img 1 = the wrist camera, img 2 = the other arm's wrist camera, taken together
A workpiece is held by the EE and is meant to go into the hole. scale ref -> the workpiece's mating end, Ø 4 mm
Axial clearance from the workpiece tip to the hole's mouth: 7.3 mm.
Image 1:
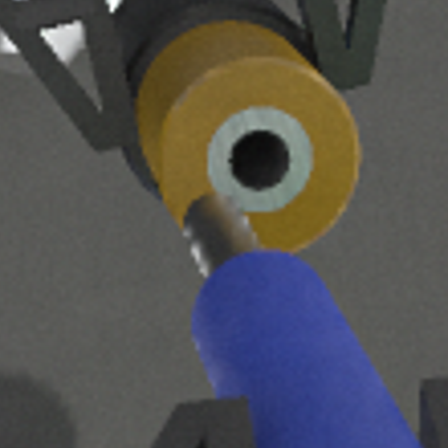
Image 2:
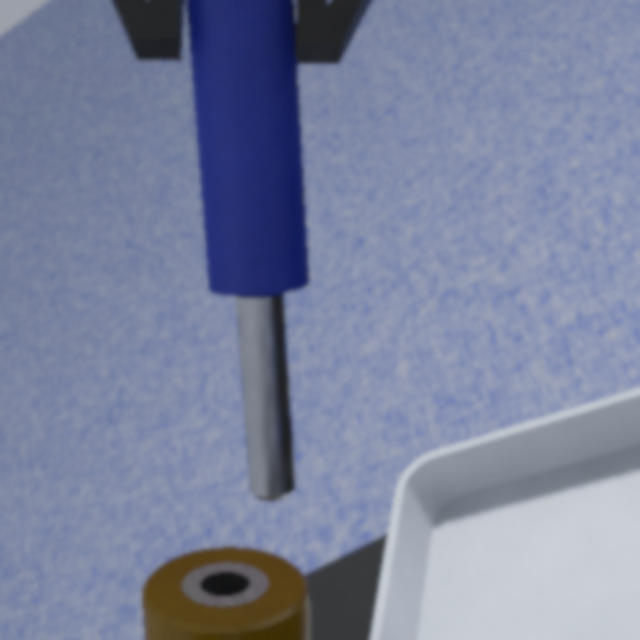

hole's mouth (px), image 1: [259, 159]
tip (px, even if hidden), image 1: [212, 218]
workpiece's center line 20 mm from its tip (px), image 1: [267, 330]
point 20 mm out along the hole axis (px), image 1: [302, 223]
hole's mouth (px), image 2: [225, 584]
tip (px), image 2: [273, 495]
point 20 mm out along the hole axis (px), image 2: [217, 364]
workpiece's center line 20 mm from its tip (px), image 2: [257, 261]
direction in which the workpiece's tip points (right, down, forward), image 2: [0.07, 0.96, 0.27]
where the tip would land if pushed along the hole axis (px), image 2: [274, 571]
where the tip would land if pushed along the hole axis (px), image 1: [200, 195]
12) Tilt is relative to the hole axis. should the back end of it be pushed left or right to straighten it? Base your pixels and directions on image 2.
right
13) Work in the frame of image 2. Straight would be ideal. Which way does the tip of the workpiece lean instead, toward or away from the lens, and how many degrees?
Toward the lens, 6°
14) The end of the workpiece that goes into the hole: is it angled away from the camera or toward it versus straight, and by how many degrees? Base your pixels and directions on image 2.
Toward the camera, 6°
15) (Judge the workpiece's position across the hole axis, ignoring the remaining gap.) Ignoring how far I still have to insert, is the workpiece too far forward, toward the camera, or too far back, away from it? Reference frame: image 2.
It's too far back.
